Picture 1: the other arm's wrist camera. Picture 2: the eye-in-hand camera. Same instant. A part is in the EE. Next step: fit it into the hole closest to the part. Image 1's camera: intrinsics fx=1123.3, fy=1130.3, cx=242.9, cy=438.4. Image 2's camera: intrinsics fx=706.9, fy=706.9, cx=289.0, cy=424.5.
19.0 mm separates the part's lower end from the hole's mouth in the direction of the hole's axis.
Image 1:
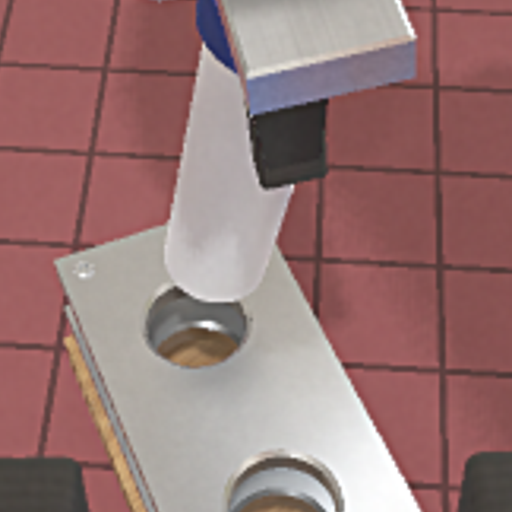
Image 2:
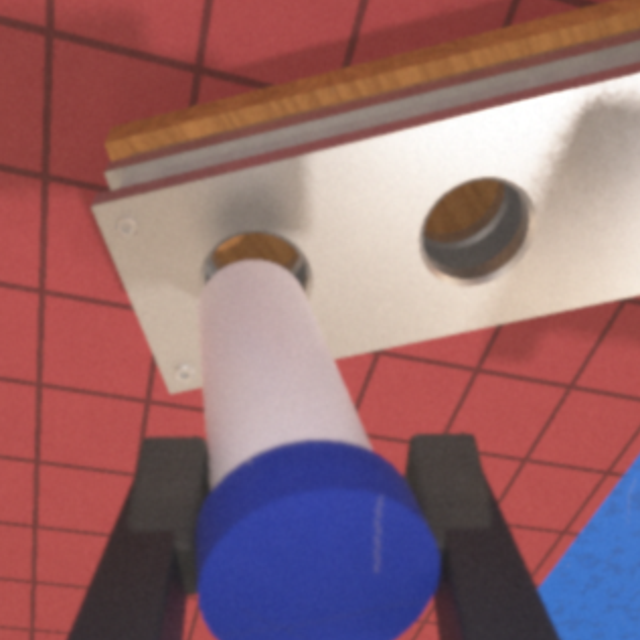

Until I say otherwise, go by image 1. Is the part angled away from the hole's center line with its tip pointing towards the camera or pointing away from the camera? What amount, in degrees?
Away, 4°

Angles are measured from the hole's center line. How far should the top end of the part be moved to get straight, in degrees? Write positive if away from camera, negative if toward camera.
+4°

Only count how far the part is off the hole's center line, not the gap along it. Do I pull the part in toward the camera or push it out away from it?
Pull it in toward the camera, 2 mm.

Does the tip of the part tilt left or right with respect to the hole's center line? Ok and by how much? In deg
Left, 9°

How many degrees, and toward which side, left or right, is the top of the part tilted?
9 degrees, right
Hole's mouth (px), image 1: (196,320)
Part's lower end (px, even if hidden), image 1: (214,261)
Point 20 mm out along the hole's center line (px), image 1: (193,265)
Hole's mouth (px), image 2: (256,283)
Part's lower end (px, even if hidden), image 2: (252,311)
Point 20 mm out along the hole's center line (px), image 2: (258,334)
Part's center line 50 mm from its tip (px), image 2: (288,455)
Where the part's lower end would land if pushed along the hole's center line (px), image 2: (250,265)
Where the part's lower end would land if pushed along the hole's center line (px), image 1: (215,313)
